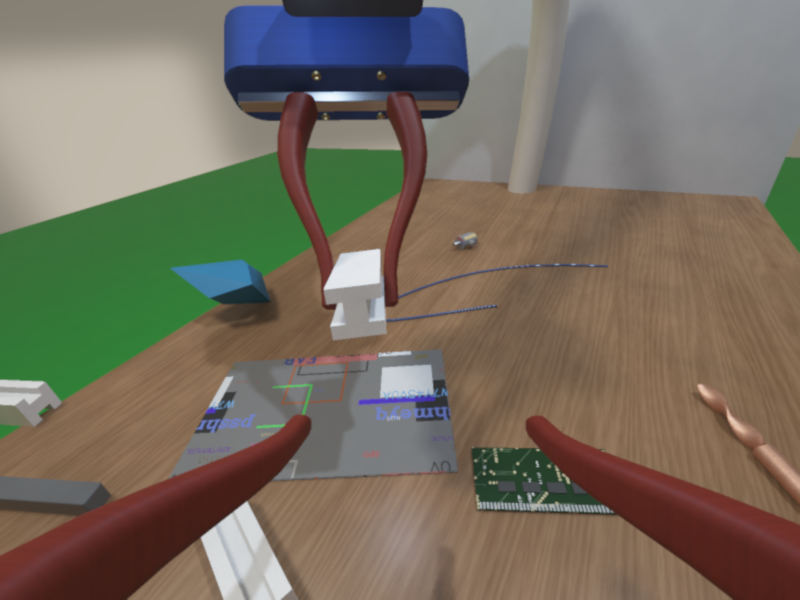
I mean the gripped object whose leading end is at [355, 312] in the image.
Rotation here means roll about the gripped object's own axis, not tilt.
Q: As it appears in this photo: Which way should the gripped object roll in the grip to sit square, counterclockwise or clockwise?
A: Clockwise
